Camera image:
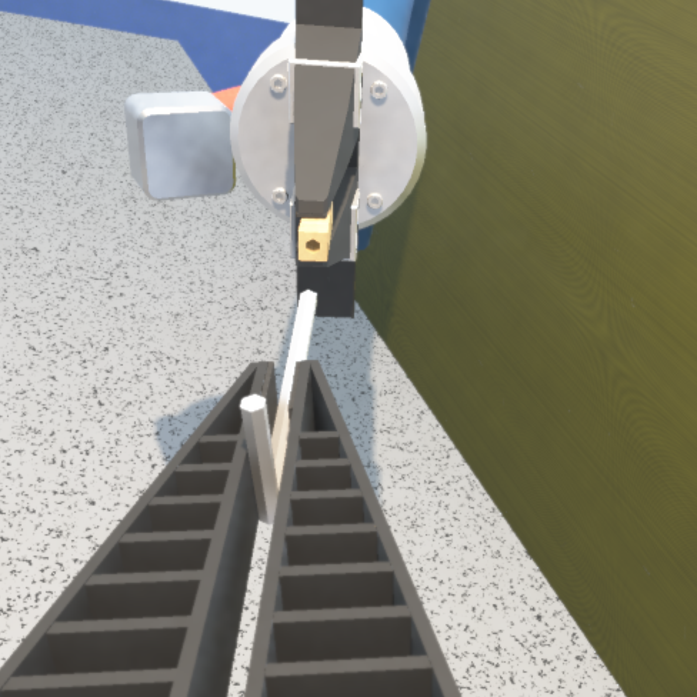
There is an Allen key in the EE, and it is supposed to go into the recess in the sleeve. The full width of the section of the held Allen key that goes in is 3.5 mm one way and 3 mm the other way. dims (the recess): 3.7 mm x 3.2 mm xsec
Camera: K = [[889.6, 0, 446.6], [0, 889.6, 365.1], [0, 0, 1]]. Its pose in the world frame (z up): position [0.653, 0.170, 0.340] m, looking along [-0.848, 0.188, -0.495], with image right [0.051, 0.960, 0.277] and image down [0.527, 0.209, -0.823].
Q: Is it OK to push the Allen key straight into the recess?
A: Not yet. Swing the Allen key's rear end 8 degrees closer to the camera, pivoting on its leading end. Roll it 4 degrees clockwise, as seen from its rear end. Shift the Allen key 1 mm left. Then slide it straight in.

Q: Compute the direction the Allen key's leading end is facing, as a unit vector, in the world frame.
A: [-1.00, 0.00, 0.10]

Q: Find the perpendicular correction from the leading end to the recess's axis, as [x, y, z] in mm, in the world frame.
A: [0.0, -1.0, -0.3]

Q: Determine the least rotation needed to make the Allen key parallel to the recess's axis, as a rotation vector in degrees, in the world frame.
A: [0, -8, 0]

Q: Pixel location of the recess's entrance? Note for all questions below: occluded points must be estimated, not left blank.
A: (312, 246)

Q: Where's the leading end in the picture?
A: (308, 297)

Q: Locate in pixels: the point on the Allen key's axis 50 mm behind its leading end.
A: (275, 474)

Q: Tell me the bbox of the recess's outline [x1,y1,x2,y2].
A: [305, 239, 320, 253]

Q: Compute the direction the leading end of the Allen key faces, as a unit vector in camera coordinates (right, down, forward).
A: [-0.02, -0.60, 0.80]

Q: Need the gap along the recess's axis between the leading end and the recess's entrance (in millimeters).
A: 26 mm

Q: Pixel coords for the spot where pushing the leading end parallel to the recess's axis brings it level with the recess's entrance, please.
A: (317, 246)
